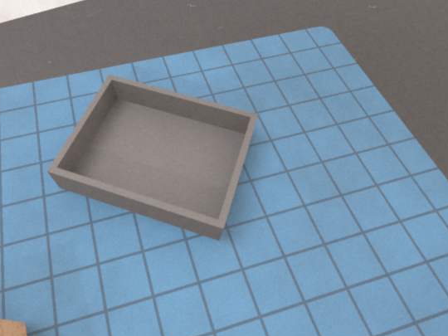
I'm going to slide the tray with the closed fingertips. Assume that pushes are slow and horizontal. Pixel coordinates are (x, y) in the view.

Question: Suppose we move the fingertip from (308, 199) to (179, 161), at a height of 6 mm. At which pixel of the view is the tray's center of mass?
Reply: (160, 154)

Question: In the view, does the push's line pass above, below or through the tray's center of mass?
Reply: Through it

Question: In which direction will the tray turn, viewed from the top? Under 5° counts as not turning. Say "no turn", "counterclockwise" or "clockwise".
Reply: no turn
